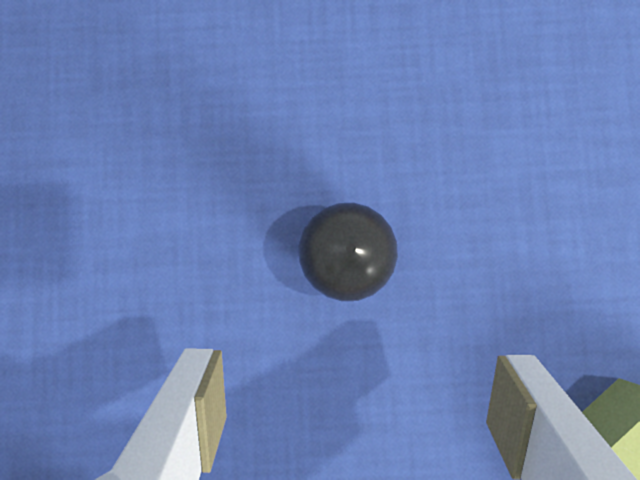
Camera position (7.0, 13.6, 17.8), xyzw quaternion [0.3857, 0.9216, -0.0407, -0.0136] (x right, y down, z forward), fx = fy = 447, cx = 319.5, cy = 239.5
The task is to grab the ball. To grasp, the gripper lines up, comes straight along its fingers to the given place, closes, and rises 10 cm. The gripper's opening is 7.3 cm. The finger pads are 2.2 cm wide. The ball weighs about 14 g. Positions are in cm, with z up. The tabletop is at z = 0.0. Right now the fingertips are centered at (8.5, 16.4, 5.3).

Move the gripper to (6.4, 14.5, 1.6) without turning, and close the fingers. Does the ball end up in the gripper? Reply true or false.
true

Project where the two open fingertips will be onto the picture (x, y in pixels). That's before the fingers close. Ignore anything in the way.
(250, 282) and (453, 286)

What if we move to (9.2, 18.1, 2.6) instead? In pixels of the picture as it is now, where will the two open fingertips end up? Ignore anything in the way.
(262, 418) and (484, 423)

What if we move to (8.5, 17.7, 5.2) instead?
(258, 417) and (524, 423)
